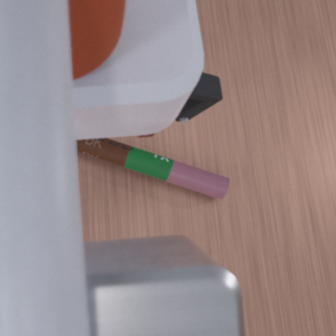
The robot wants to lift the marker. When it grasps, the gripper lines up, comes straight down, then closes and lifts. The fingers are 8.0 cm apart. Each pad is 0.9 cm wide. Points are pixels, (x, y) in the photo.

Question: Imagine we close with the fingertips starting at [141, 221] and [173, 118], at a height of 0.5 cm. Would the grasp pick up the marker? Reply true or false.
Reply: true
